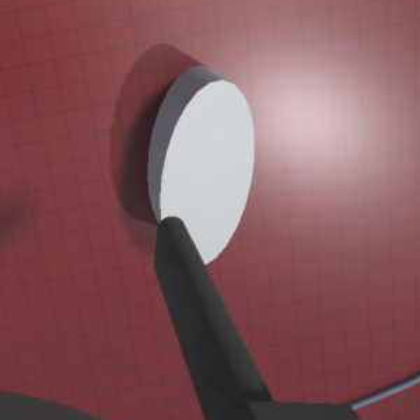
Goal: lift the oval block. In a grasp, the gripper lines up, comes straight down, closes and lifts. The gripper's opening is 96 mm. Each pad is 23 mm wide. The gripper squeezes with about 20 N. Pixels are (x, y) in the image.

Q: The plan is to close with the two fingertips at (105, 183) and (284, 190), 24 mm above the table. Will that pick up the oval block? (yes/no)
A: yes
